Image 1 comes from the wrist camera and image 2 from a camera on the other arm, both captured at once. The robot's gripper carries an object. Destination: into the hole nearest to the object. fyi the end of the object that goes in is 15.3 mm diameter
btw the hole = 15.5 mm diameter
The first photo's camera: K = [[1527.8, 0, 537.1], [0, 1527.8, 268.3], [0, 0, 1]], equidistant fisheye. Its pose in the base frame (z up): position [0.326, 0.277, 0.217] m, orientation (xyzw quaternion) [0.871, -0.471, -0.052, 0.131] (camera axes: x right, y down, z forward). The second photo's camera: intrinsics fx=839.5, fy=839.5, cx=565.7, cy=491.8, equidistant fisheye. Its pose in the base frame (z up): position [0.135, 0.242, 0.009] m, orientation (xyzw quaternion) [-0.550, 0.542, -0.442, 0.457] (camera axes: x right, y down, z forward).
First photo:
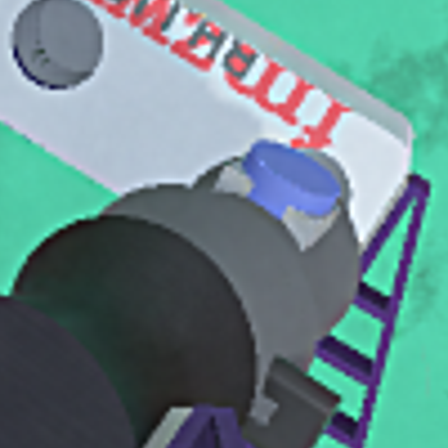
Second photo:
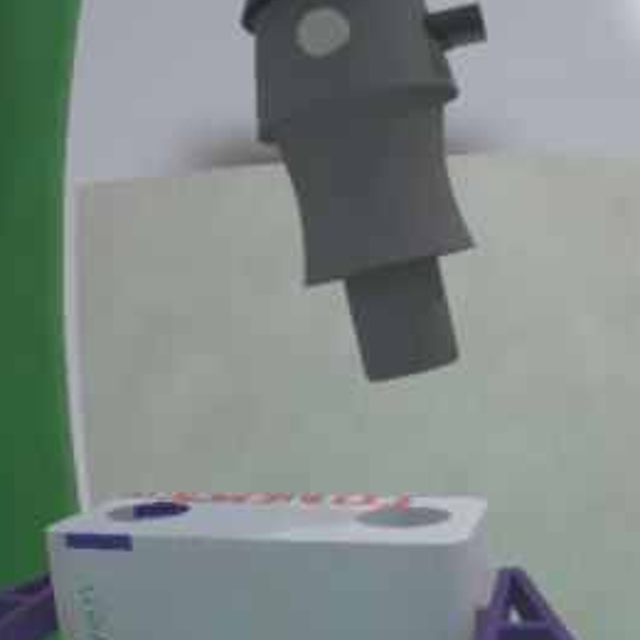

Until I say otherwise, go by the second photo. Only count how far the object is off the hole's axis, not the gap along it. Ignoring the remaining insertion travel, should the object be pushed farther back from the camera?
No.

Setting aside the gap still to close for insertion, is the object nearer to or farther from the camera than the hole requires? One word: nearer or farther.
farther

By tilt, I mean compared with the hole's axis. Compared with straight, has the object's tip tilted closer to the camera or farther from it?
Farther from the camera.

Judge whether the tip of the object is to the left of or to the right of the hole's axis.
right

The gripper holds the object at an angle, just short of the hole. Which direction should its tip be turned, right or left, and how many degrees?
Left, 12.6 degrees

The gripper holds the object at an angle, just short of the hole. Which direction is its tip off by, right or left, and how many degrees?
Right, 12.6 degrees
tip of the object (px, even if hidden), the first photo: (303, 227)
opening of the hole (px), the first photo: (302, 193)
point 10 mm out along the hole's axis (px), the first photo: (296, 209)
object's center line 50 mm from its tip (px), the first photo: (165, 324)
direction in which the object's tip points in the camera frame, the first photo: [0.18, -0.25, 0.95]
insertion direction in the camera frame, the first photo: [-0.05, -0.29, 0.96]
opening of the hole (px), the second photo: (403, 516)
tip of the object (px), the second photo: (413, 370)
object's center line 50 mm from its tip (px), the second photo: (347, 65)
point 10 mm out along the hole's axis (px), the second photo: (402, 454)
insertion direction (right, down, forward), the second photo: [-0.01, 0.98, 0.19]
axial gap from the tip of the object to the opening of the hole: 23.2 mm
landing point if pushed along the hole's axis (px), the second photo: (416, 514)
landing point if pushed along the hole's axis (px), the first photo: (318, 189)
